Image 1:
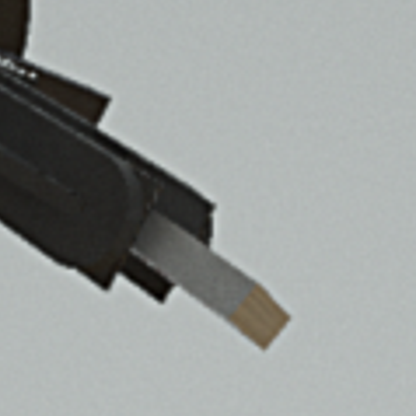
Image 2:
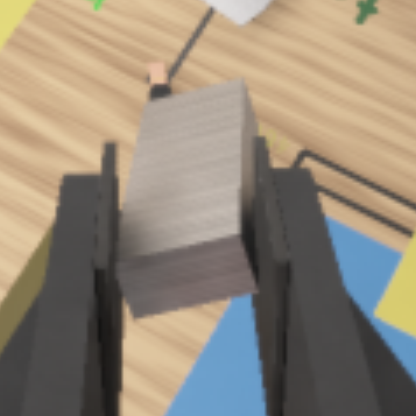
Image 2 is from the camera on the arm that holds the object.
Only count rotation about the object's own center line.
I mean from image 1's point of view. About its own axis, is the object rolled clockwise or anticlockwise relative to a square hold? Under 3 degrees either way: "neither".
clockwise
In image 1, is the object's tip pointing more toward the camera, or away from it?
toward
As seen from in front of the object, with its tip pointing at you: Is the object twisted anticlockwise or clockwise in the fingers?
clockwise
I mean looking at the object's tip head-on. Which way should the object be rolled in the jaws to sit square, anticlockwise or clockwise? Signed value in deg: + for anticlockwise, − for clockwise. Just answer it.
16.3
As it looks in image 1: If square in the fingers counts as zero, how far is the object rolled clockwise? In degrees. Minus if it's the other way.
16.3
